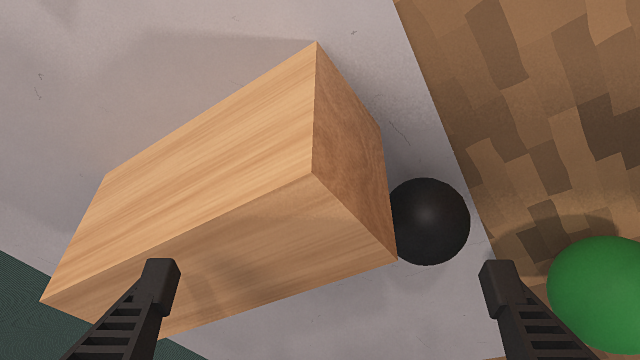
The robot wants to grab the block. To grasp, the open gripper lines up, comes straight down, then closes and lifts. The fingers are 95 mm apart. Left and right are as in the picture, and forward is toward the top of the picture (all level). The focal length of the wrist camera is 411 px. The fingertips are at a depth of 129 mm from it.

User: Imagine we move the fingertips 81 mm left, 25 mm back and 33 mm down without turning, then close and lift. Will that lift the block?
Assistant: No.

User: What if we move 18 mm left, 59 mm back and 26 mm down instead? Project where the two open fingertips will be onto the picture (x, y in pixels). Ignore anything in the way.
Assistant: (184, 285) and (390, 287)

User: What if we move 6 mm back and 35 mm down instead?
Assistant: (204, 195) and (453, 196)

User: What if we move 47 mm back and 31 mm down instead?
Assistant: (221, 262) and (433, 263)

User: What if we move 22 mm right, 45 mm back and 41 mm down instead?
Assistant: (271, 241) and (477, 242)

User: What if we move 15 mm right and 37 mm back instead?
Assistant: (241, 318) and (492, 320)

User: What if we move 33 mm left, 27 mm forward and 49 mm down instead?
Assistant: (101, 103) and (371, 102)
